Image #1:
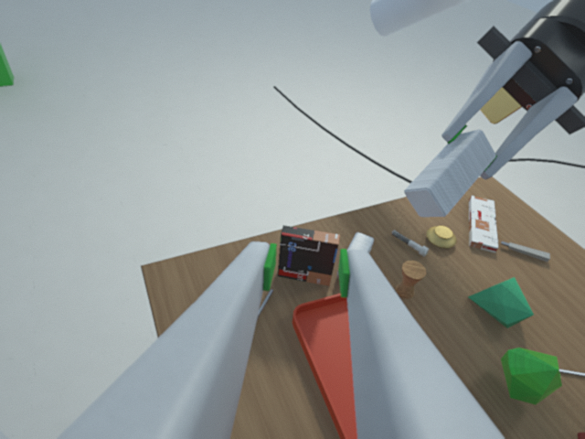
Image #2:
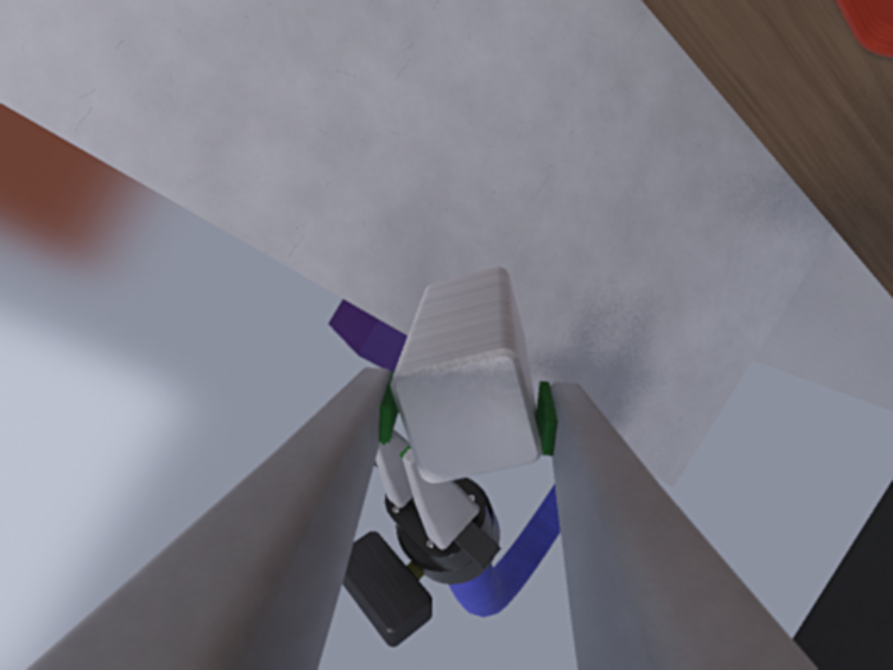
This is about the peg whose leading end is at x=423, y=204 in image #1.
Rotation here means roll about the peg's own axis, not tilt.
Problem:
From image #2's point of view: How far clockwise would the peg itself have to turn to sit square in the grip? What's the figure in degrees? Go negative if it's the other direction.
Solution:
19
